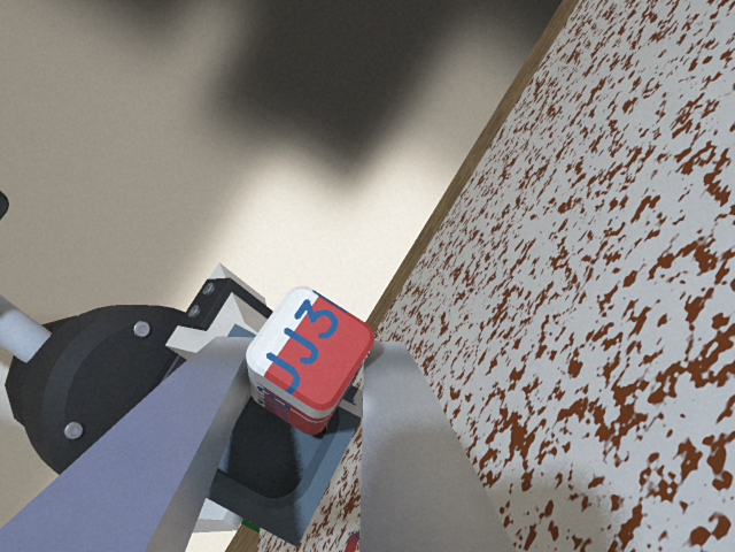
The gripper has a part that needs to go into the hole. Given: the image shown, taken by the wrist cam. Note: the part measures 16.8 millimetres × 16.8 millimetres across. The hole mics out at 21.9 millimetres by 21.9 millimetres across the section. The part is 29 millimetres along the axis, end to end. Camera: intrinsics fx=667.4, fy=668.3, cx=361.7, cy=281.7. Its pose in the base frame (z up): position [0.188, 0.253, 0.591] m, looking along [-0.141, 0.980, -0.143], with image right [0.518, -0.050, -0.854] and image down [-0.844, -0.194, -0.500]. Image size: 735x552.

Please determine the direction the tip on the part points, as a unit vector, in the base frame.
[-0.49, 0.85, -0.20]

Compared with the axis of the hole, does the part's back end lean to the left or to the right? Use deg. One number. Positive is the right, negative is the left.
0

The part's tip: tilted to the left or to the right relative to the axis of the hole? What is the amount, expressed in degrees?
0 deg

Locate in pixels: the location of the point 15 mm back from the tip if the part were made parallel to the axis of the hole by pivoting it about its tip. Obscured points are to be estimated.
[307, 365]

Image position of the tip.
[303, 383]

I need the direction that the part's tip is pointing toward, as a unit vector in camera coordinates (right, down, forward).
[-0.13, 0.35, 0.93]

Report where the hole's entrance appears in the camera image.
[264, 429]

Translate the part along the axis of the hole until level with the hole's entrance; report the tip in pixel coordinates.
[303, 383]

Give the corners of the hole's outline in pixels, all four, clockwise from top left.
[243, 355], [339, 406], [286, 508], [185, 454]

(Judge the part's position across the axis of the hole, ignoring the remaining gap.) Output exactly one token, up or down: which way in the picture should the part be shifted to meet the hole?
down

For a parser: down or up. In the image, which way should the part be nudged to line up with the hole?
down

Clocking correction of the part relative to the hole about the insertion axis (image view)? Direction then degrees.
CCW 5 deg

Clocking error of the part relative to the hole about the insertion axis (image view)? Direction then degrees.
CW 5 deg

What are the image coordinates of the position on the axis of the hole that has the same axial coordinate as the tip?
[264, 429]

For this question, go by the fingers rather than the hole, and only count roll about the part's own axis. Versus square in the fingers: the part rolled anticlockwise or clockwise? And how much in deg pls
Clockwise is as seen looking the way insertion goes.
30 deg clockwise

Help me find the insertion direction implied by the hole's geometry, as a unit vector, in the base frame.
[-0.49, 0.85, -0.20]

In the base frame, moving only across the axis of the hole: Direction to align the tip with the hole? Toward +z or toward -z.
+z

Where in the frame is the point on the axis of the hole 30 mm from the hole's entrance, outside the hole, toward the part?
[262, 401]

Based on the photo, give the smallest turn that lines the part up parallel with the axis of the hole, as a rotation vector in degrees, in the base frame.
[0, 0, 0]

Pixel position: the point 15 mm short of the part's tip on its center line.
[307, 365]

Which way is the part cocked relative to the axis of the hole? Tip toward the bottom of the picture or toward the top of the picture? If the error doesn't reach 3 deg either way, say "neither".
neither

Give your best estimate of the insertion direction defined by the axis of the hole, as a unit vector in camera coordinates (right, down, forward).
[-0.13, 0.35, 0.93]
